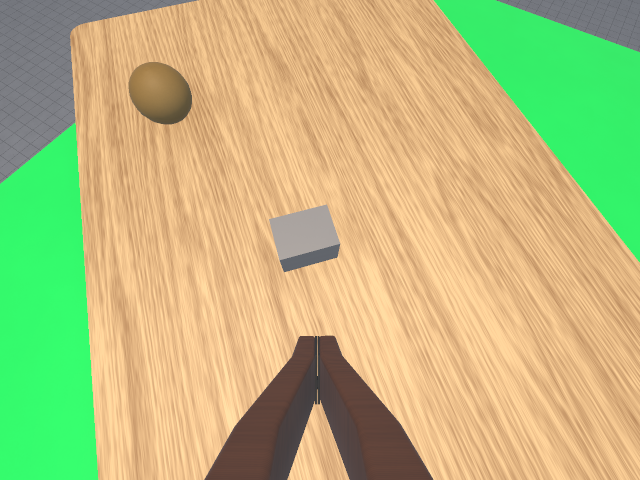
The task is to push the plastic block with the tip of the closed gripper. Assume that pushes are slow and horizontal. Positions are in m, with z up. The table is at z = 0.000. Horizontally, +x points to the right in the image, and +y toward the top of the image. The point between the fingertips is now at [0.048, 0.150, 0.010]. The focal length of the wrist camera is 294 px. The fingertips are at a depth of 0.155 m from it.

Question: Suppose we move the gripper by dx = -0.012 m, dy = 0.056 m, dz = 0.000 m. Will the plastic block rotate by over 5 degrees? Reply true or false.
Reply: true
